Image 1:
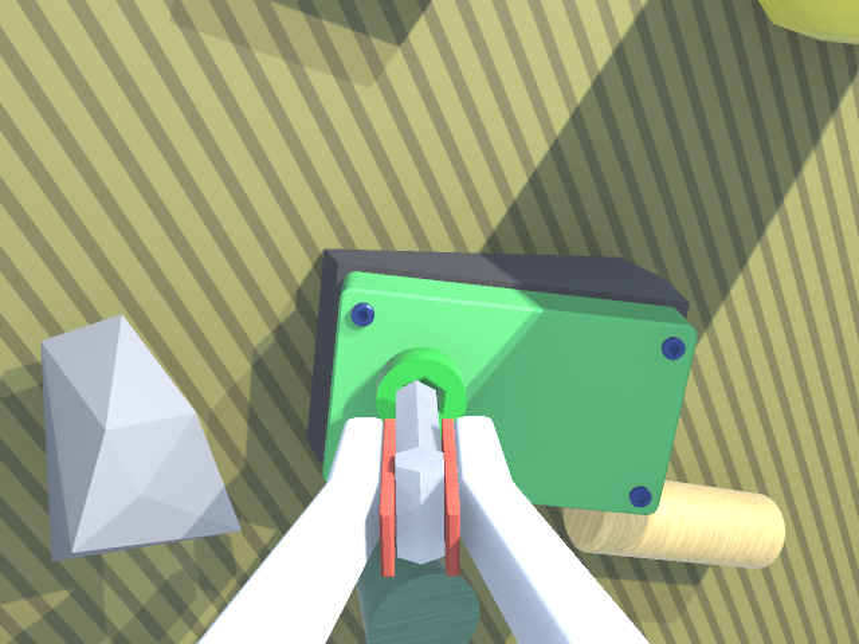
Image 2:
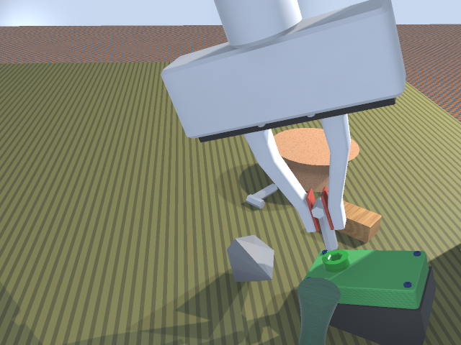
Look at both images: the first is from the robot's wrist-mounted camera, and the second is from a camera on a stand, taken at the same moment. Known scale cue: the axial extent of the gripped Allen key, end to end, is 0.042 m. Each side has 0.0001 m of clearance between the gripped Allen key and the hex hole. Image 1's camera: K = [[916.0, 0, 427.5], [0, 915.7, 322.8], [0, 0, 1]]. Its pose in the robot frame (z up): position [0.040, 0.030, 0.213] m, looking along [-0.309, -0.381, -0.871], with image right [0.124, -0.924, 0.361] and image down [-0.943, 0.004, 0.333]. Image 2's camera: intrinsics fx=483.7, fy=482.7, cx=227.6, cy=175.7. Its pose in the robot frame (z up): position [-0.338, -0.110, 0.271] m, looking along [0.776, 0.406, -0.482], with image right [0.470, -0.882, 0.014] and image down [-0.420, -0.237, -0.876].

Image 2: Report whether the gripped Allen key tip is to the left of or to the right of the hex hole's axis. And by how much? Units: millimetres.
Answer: 0.4 mm left
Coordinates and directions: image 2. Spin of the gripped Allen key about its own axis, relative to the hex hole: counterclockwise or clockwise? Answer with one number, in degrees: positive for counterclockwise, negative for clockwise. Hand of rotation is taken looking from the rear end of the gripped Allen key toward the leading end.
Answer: 8
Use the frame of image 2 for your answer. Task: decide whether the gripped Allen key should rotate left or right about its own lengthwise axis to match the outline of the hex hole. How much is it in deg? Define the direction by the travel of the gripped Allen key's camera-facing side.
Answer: 8° left
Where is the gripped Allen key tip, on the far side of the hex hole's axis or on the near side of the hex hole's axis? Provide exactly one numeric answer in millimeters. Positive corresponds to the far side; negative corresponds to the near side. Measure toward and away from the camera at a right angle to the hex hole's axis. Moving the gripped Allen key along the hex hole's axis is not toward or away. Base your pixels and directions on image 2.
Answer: 3.1
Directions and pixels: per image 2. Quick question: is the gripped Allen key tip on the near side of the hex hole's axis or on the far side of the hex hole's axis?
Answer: far side
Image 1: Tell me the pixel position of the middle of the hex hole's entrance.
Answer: (421, 401)
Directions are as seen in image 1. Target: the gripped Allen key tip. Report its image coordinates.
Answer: (416, 400)
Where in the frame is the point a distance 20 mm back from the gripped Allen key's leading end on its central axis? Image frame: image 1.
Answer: (417, 440)
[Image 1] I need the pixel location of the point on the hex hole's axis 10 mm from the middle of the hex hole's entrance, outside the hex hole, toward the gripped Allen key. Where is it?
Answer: (422, 419)
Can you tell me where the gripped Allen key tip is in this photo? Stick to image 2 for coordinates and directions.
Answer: (332, 248)
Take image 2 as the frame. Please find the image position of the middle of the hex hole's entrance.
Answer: (335, 256)
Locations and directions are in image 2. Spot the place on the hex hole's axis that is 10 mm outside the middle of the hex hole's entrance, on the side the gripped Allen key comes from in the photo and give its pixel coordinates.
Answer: (332, 245)
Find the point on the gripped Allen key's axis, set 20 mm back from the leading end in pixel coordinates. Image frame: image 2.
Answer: (326, 225)
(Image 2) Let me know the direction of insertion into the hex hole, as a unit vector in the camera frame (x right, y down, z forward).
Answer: [0.28, 0.90, 0.32]
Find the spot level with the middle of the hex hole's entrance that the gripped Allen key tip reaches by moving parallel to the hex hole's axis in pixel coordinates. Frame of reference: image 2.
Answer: (334, 254)
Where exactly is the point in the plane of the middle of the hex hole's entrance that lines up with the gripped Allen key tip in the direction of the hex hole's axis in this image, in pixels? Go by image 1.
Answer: (415, 389)
